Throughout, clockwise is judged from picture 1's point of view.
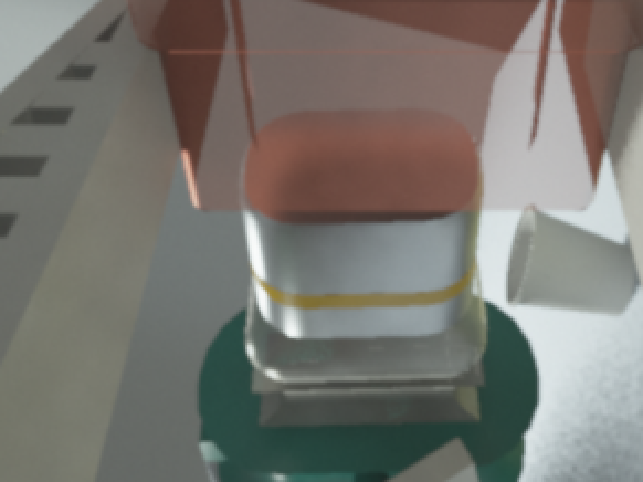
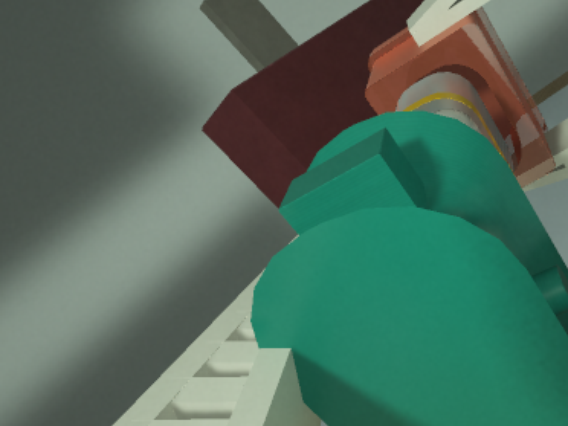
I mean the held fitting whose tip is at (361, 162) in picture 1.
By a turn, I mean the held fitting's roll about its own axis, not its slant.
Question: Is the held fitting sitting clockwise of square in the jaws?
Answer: yes

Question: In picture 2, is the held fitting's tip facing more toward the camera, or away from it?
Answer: away
